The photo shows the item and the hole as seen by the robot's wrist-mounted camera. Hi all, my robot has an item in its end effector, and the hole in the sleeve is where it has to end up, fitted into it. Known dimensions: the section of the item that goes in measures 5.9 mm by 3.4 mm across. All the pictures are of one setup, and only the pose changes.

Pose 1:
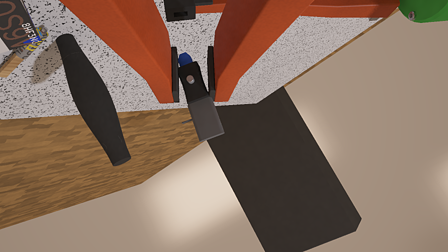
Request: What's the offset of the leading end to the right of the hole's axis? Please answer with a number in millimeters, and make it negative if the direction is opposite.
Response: -1.6
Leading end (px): (182, 53)

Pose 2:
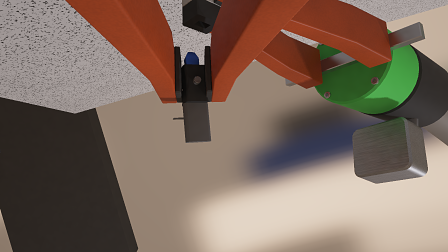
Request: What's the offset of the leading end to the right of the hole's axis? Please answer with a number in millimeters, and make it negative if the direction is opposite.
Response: -5.5
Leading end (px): (190, 52)

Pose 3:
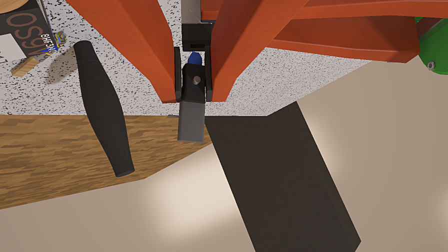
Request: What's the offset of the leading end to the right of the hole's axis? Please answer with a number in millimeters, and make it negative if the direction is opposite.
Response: -1.1
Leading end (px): (195, 52)

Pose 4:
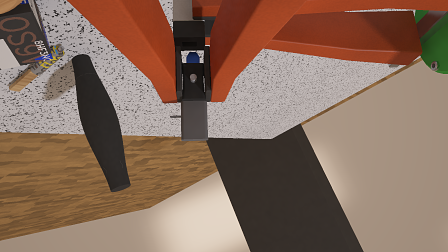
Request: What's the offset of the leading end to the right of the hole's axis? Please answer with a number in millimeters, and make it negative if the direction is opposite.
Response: 1.3
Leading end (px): (192, 52)

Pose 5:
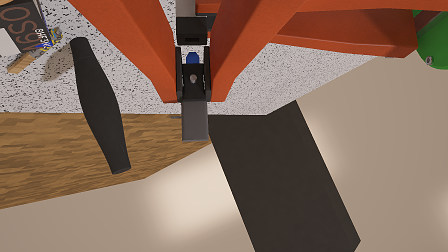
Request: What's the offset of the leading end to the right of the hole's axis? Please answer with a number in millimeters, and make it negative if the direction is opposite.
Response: 0.0
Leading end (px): (192, 52)

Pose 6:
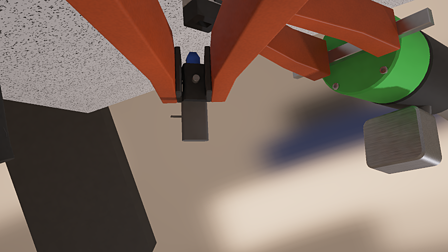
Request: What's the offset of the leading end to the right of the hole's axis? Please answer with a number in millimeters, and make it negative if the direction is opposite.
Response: -5.7
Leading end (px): (192, 52)

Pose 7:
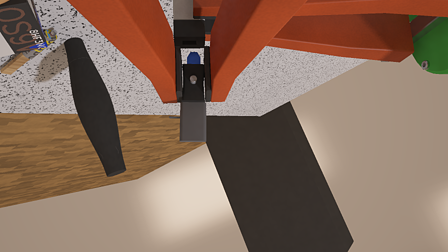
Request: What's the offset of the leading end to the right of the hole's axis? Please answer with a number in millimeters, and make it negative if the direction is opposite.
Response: 1.8
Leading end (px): (193, 52)

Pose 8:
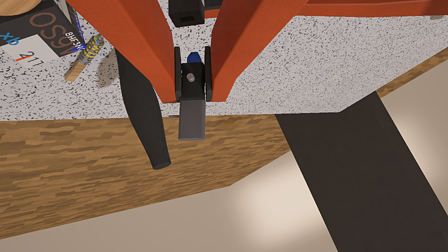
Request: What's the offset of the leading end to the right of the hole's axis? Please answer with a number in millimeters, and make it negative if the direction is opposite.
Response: 3.0
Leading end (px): (194, 52)
